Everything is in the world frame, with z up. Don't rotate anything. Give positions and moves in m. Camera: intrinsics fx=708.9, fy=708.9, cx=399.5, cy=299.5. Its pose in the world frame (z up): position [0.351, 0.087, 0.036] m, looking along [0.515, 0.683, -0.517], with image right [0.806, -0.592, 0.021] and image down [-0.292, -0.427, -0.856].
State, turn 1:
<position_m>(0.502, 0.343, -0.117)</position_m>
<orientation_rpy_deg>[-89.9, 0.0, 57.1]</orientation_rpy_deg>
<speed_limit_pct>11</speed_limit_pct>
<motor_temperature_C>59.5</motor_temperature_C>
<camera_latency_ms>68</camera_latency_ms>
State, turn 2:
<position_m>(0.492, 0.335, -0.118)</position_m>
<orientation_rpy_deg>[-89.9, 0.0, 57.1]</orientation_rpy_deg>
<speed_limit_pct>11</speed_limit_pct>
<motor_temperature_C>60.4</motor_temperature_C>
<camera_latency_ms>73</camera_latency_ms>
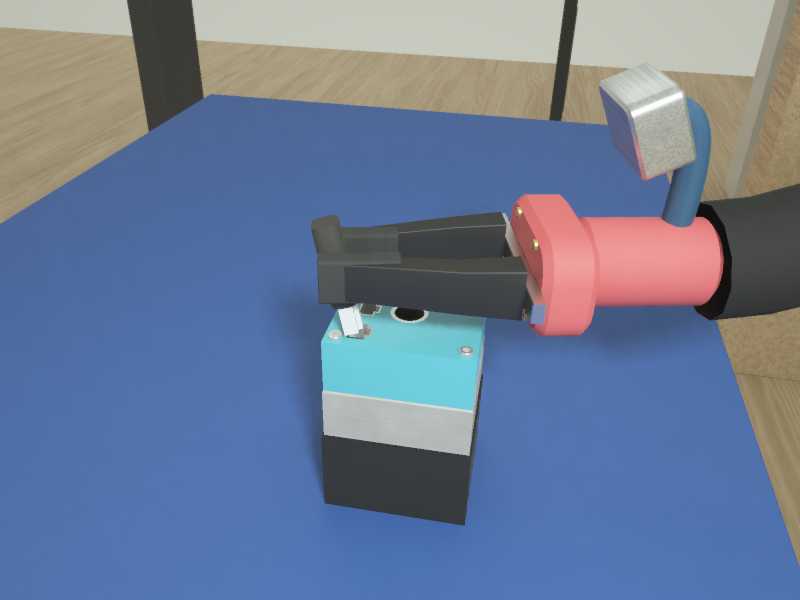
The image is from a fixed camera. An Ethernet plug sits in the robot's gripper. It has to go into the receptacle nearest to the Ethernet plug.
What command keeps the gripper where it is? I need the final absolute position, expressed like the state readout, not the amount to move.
(0.492, 0.335, -0.118)

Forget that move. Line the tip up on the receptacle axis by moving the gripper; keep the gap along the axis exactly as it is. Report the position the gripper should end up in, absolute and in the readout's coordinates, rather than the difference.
(0.495, 0.335, -0.118)

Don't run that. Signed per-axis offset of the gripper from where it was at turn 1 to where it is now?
(-0.010, -0.008, -0.001)
